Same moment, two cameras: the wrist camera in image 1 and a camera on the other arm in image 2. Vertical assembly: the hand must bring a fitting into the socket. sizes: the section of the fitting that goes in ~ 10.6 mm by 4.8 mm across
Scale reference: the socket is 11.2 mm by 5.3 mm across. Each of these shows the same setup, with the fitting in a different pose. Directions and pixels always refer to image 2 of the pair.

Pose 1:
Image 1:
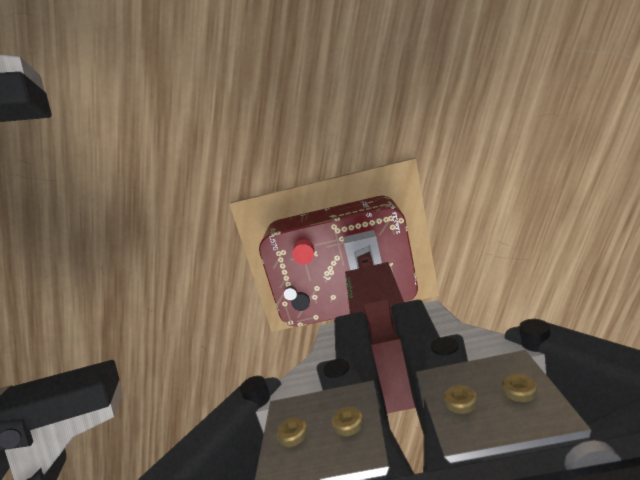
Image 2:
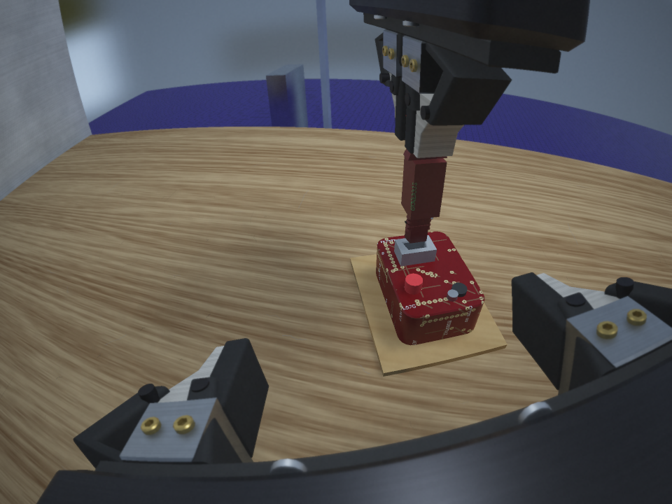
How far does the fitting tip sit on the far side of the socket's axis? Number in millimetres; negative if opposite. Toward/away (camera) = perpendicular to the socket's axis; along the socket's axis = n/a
0.0
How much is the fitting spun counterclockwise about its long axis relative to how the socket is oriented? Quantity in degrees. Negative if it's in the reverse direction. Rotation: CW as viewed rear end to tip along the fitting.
0
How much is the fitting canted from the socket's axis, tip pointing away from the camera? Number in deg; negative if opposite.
0
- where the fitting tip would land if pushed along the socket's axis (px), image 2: x=415, y=244
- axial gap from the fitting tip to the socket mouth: 3.1 mm

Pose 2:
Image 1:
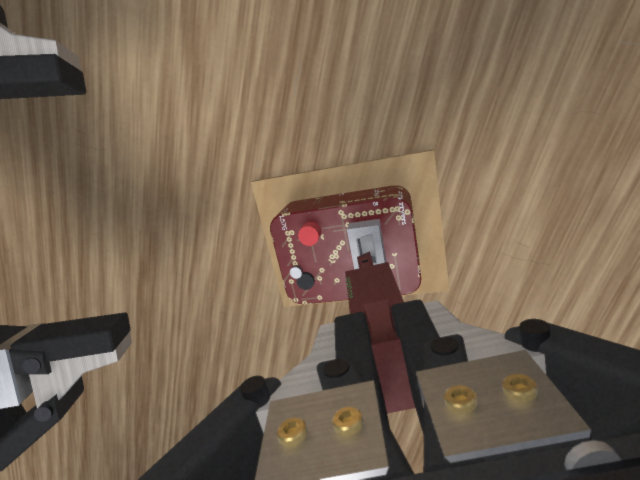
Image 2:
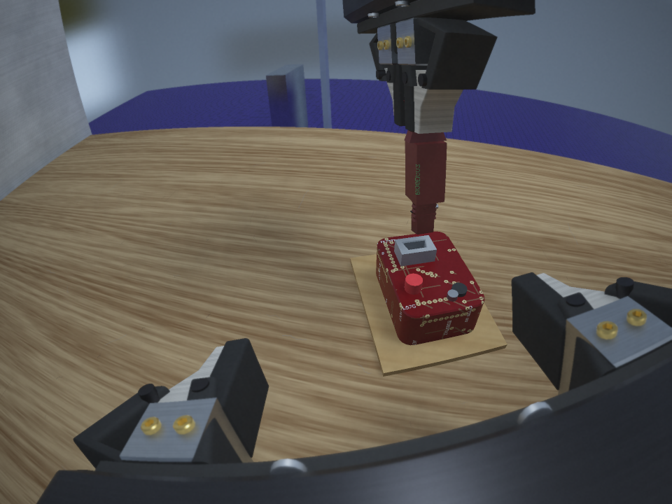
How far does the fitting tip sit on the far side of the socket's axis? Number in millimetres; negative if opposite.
1.1
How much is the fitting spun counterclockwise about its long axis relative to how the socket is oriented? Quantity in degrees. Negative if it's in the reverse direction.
2
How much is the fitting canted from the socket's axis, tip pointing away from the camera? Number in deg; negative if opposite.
-9
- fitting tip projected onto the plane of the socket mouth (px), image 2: x=421, y=243
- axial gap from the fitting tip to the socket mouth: 7.5 mm

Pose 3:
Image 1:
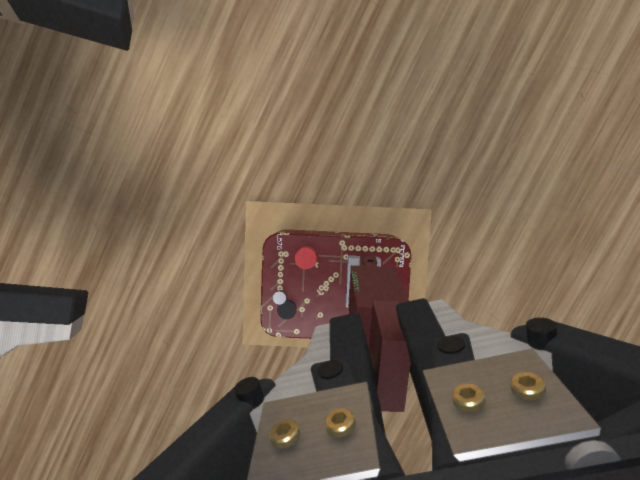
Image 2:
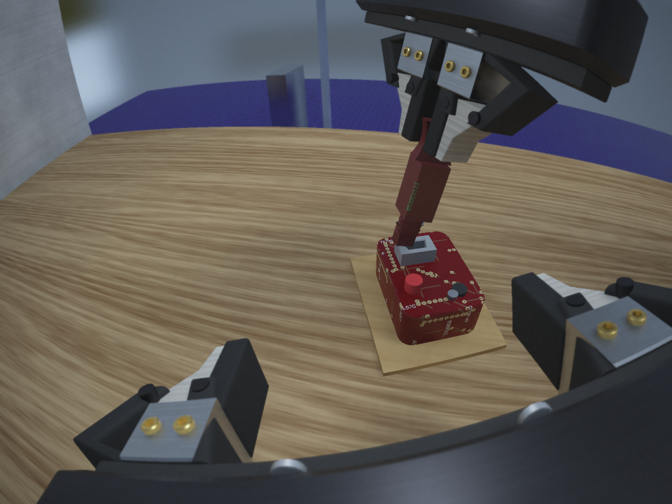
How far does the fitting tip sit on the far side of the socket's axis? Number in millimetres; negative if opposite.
-2.0
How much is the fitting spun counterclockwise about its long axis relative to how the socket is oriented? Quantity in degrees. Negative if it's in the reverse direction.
0
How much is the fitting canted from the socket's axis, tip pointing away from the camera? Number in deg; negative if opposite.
-7
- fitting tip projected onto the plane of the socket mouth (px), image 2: x=402, y=245
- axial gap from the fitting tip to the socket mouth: 1.4 mm

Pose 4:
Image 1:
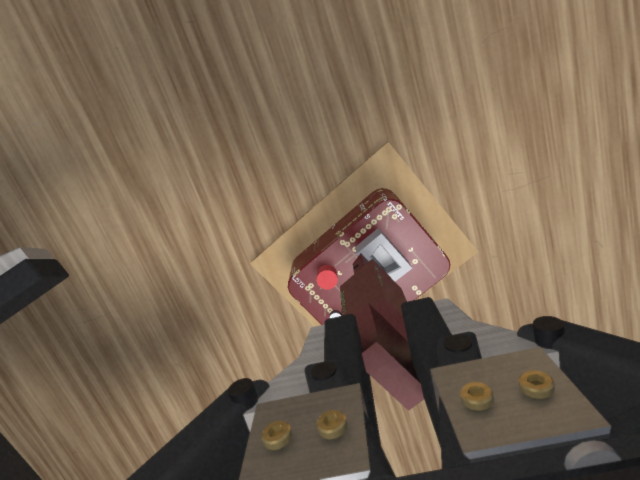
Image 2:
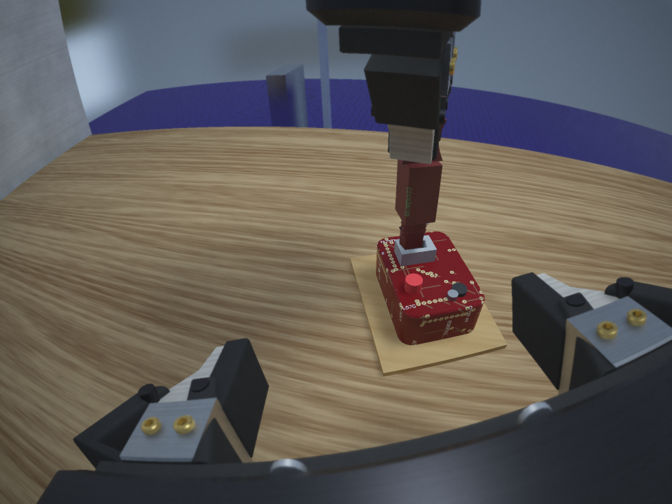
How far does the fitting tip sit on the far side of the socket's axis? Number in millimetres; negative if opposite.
-6.9
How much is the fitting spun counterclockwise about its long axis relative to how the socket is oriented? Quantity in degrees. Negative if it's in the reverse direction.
2
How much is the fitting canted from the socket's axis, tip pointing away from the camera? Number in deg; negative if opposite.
0
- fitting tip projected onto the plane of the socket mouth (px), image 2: x=410, y=253
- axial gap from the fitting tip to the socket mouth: 4.6 mm

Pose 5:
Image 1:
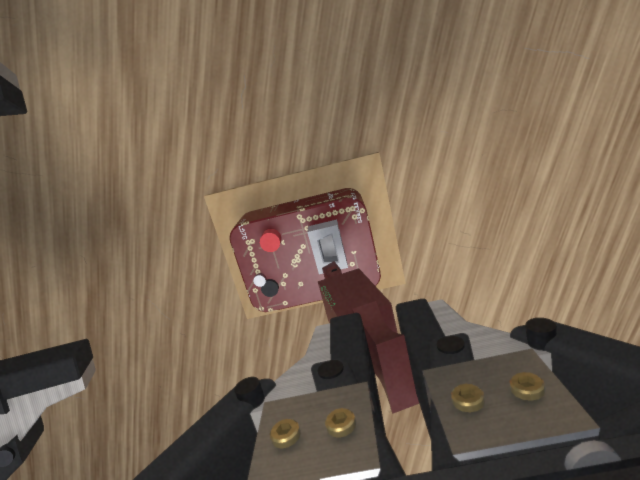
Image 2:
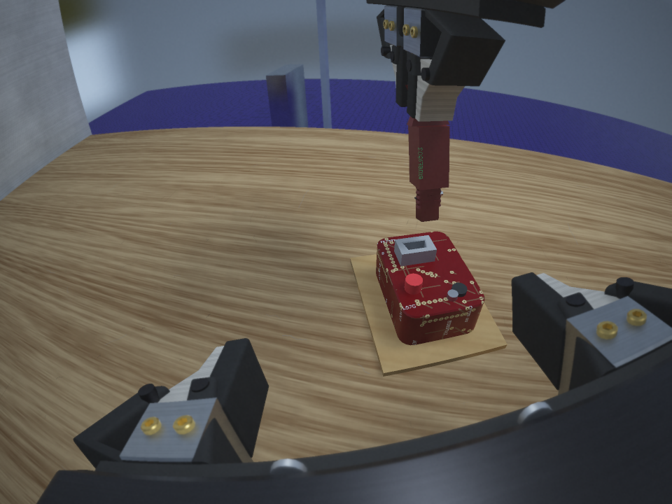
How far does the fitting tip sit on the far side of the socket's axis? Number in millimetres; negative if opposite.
1.8
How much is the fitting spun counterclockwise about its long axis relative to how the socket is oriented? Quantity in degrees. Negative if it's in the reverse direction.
0
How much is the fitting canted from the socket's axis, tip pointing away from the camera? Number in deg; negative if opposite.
-12
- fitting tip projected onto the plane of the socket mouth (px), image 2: x=424, y=243
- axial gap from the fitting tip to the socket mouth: 14.2 mm

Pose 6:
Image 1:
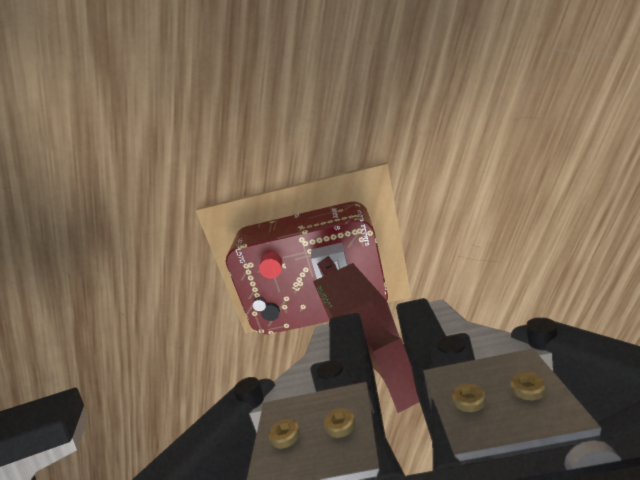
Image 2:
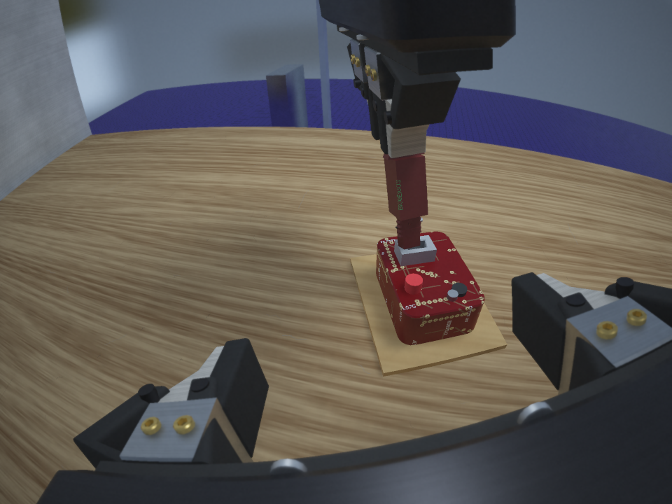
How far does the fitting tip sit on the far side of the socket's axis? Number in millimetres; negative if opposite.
-2.6
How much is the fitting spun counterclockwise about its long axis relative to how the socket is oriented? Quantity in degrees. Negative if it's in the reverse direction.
6
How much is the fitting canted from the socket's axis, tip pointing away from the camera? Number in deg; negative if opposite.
-12
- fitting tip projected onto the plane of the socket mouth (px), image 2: x=410, y=247
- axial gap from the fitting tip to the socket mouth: 0.9 mm
